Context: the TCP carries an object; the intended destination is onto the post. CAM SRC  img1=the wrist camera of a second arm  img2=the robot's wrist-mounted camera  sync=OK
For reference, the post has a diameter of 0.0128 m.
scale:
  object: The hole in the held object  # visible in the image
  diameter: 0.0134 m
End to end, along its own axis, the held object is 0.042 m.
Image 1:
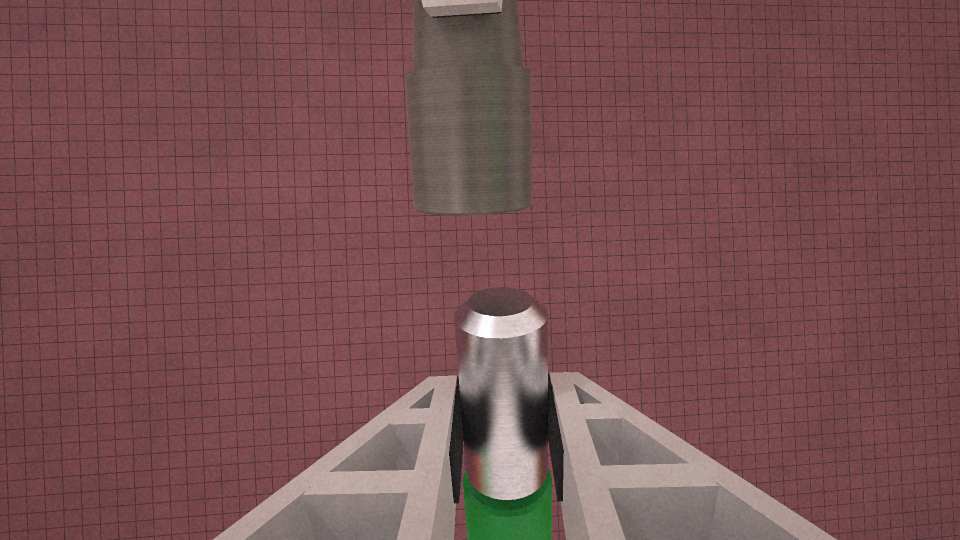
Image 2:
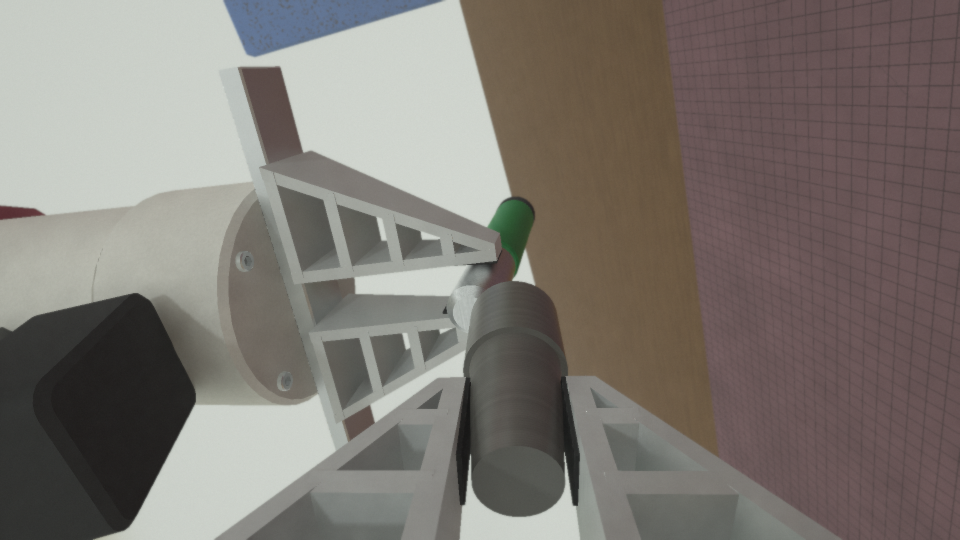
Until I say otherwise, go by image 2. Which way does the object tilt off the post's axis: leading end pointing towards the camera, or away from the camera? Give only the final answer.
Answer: Away
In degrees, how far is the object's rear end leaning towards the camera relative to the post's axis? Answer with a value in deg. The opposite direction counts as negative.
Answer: 3
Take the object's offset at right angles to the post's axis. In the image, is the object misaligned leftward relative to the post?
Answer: No
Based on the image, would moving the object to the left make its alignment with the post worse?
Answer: No
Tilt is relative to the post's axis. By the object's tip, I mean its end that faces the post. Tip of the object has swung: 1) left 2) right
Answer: 1
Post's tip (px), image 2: [471, 314]
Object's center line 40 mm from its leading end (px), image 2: [517, 469]
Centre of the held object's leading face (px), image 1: [473, 206]
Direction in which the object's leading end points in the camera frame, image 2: [0.05, -0.38, 0.92]
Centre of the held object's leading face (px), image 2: [513, 320]
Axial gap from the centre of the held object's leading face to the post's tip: 10.0 mm
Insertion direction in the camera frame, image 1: [0.05, 0.92, 0.38]
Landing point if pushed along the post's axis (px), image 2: [519, 298]
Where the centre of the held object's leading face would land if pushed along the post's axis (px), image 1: [476, 269]
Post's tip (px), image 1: [500, 300]
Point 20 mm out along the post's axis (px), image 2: [450, 362]
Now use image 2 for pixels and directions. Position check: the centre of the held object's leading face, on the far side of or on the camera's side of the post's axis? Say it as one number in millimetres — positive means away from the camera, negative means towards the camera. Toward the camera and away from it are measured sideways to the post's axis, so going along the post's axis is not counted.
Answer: -8.1
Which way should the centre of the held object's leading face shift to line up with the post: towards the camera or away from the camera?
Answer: Away
